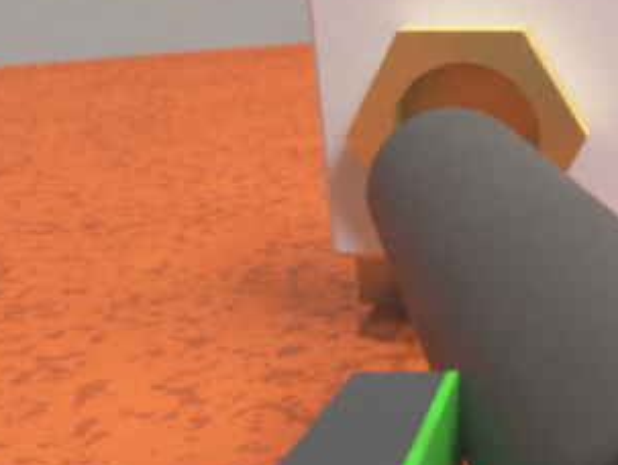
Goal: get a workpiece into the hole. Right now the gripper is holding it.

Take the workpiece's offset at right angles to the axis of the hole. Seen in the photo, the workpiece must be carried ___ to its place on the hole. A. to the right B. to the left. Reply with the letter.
B

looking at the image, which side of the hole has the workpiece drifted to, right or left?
right

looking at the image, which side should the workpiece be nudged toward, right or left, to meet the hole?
left

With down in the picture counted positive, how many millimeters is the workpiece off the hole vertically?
2.9 mm

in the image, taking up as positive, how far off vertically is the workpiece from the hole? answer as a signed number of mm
-2.9 mm

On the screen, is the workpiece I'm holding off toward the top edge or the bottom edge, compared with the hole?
bottom

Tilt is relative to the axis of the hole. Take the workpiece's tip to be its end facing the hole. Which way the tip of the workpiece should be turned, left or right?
It should be turned to the right.

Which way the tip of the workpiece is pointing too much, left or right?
It points too much to the left.

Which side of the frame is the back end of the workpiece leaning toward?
Right
